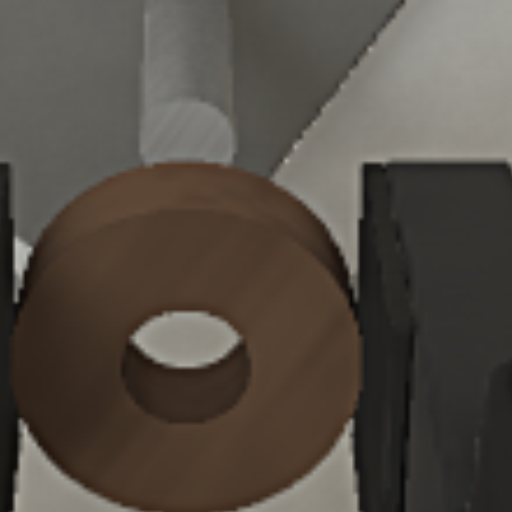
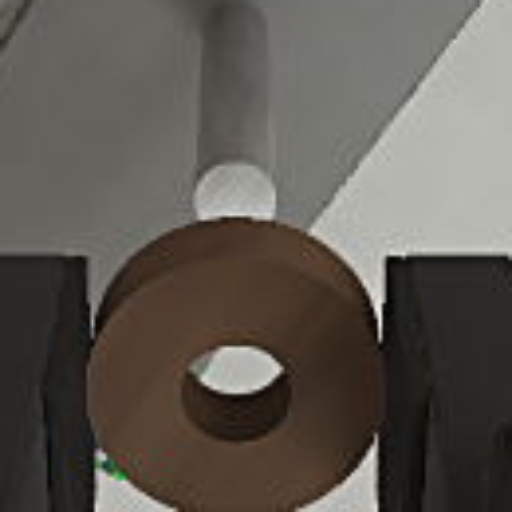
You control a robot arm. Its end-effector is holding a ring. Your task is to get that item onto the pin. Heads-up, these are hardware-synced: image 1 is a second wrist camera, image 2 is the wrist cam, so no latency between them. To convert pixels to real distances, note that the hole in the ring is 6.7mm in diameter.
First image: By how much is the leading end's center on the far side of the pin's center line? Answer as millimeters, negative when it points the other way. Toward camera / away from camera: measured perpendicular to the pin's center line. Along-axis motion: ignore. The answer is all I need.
0

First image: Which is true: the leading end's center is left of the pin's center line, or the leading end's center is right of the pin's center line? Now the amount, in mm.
0 mm
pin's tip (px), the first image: [187, 144]
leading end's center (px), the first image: [186, 313]
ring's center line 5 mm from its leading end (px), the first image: [186, 357]
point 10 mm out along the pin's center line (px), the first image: [187, 211]
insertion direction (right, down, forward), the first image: [0.00, -0.49, 0.87]
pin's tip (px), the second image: [235, 200]
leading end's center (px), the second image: [236, 347]
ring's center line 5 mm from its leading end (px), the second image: [236, 385]
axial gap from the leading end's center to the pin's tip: 23 mm
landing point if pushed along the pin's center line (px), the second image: [236, 203]
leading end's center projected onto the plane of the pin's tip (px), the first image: [186, 141]
